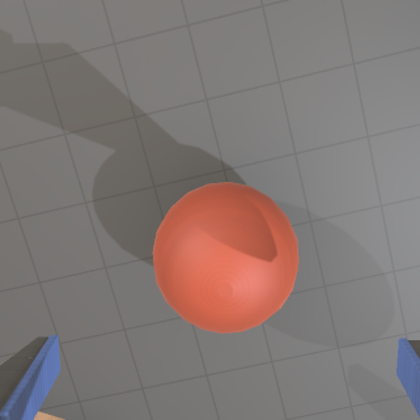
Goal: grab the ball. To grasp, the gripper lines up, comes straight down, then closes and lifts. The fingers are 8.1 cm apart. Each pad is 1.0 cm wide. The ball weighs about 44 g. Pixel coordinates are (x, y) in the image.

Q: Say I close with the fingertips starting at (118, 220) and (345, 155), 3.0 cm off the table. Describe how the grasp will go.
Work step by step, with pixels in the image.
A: Way in: clear.
The fingers overlap it by 1.3 cm from their tips.
They only catch its edge, so the first finger pushes it aside.
Answer: A finger catches its edge, and pushes it aside.
